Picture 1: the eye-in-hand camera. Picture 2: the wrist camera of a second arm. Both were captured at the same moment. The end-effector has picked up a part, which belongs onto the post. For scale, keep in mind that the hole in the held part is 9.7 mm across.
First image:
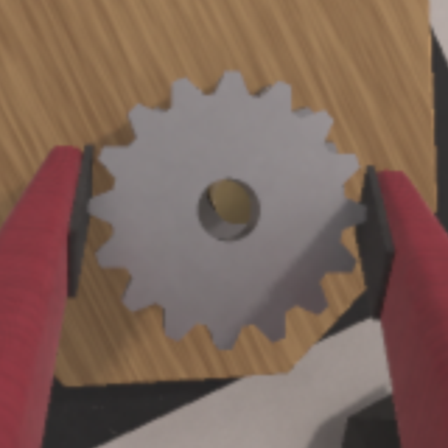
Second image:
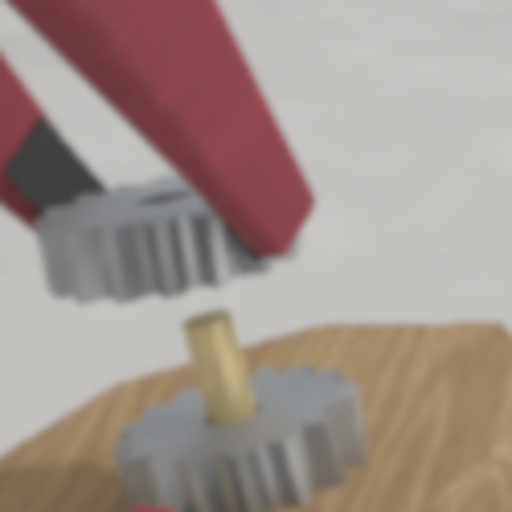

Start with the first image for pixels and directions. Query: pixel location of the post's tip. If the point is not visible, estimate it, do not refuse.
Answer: (238, 200)

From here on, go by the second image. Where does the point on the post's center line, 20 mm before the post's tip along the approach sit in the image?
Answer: (173, 203)

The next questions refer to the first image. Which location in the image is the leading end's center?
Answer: (221, 208)

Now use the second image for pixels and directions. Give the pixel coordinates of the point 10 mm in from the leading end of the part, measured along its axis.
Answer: (164, 207)

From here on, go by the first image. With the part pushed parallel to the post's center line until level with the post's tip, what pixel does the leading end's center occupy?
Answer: (219, 203)

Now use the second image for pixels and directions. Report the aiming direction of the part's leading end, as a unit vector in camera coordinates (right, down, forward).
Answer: [0.17, 0.92, 0.35]

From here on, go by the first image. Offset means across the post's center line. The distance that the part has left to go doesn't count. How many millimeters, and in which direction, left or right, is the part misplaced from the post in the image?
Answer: 3 mm, left

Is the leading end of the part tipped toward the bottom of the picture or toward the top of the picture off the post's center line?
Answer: down

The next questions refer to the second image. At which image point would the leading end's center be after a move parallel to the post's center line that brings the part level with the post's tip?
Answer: (189, 320)

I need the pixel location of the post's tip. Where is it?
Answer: (205, 319)

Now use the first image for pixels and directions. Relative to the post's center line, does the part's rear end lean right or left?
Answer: right

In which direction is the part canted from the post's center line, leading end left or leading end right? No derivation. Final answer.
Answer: left

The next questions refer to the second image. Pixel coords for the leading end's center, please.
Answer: (174, 267)

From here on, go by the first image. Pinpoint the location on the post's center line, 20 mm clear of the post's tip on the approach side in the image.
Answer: (246, 212)

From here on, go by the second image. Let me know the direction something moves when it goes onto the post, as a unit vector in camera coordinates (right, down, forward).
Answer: [0.26, 0.89, 0.38]

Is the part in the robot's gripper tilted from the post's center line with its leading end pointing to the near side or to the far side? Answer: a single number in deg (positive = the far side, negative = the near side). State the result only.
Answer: -1.7

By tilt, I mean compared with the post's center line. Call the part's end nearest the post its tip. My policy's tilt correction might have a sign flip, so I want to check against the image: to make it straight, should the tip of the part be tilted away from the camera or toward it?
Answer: The tip should be tilted away from the camera.
